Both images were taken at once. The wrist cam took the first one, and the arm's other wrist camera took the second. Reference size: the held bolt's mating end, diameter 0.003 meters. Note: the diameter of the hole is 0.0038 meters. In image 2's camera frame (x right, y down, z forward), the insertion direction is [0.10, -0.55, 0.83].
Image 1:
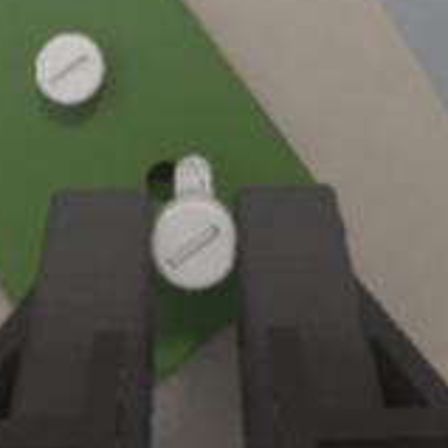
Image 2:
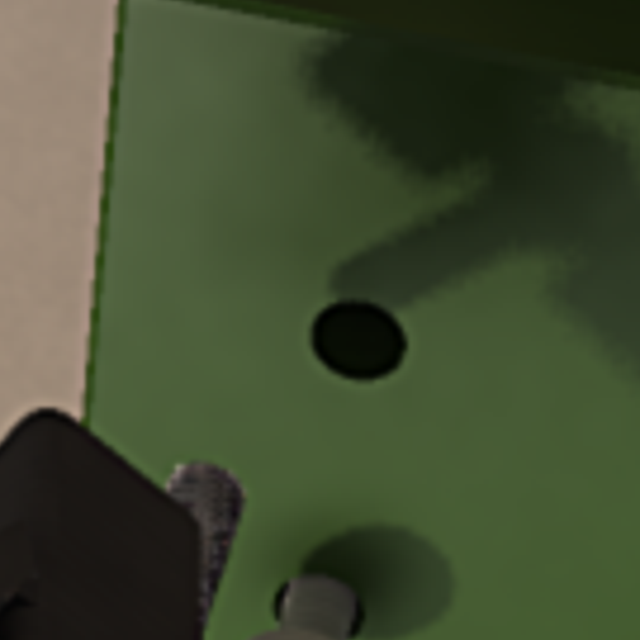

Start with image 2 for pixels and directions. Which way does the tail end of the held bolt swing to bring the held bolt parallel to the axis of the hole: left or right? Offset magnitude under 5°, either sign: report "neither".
neither
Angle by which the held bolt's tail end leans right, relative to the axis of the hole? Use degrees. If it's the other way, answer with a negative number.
0.0
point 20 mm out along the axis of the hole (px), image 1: (160, 262)
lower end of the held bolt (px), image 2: (206, 492)
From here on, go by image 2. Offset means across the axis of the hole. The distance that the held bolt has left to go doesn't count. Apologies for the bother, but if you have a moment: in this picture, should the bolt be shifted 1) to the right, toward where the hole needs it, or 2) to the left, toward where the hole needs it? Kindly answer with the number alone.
1
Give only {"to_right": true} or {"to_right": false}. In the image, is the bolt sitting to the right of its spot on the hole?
{"to_right": false}
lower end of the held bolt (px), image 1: (193, 174)
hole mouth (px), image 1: (166, 182)
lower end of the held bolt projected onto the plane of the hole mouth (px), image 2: (257, 346)
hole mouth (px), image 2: (358, 340)
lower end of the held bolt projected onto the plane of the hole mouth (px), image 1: (192, 145)
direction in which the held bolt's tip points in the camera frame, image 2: [0.10, -0.55, 0.83]
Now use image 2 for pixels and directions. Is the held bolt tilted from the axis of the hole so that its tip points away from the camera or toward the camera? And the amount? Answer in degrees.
0.0°
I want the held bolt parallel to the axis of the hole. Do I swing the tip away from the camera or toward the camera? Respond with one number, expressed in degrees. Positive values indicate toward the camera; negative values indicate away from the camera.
0.0
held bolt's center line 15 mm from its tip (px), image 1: (194, 236)
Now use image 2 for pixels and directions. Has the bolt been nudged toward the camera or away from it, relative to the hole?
Away from it
